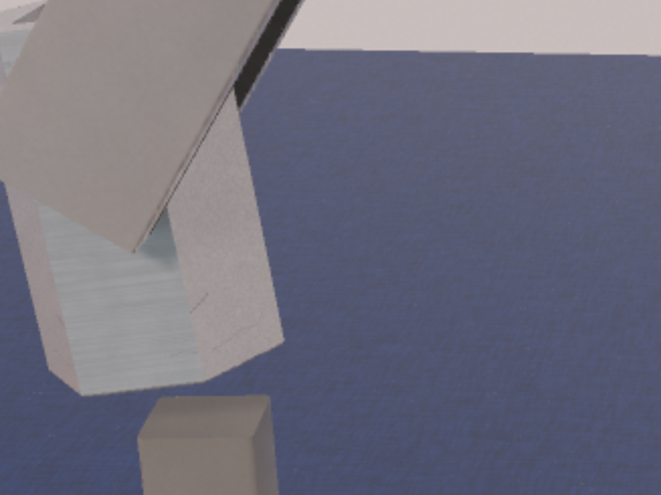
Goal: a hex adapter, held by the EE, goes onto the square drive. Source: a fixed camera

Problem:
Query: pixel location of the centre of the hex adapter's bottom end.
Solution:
(167, 357)
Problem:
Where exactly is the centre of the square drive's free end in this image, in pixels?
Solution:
(205, 416)
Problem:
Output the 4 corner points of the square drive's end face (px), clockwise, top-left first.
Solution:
(159, 396), (271, 395), (252, 437), (135, 439)
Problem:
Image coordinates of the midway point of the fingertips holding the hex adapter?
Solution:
(96, 163)
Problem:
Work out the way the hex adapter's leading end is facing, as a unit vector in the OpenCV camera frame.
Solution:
[0.11, 0.94, 0.34]
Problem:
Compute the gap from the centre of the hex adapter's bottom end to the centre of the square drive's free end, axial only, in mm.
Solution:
8.1
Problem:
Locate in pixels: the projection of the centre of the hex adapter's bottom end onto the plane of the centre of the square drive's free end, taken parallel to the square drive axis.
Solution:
(174, 425)
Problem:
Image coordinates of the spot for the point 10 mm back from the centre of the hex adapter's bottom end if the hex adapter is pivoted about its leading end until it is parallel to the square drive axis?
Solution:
(158, 271)
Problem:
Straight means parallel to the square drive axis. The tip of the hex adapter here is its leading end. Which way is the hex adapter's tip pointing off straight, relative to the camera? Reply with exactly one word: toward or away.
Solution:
toward
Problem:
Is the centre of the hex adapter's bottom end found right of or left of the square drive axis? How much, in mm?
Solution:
3.4 mm left
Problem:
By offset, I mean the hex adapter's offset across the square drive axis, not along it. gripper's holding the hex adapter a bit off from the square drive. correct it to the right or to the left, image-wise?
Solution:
to the right
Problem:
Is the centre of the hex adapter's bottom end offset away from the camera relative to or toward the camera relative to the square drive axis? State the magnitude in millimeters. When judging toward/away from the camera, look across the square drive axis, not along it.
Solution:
1.9 mm toward
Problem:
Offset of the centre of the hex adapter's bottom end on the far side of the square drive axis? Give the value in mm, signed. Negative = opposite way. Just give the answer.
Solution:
-1.9
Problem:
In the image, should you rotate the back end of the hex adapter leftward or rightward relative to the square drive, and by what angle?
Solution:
Rightward, 5.9°
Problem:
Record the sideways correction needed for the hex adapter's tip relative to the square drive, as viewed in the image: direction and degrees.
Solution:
Left, 5.9°
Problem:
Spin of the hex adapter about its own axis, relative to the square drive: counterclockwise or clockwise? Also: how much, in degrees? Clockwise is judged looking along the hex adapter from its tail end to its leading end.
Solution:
0.6° clockwise
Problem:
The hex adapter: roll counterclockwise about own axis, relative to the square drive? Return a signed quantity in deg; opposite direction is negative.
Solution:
-0.6
